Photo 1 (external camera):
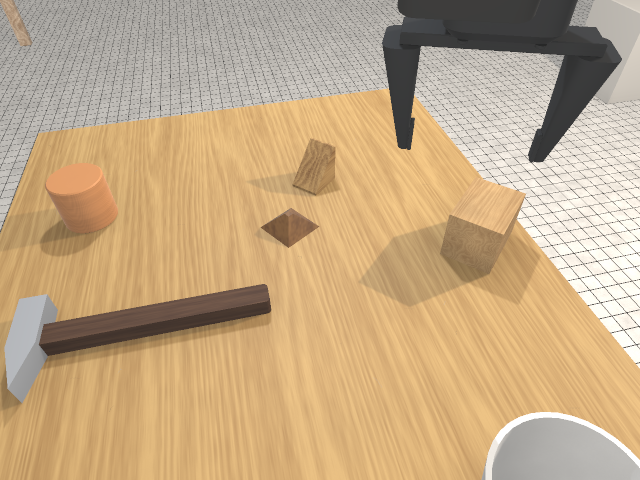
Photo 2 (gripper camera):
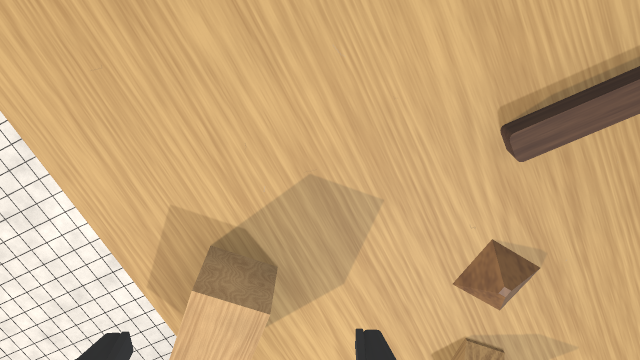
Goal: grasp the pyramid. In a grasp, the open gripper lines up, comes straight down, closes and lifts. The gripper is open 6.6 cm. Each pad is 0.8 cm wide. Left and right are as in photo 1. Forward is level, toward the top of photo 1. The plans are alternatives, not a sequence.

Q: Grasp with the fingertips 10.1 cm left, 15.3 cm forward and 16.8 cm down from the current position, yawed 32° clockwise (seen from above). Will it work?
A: No

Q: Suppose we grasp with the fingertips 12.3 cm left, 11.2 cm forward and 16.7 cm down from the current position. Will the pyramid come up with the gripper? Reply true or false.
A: false
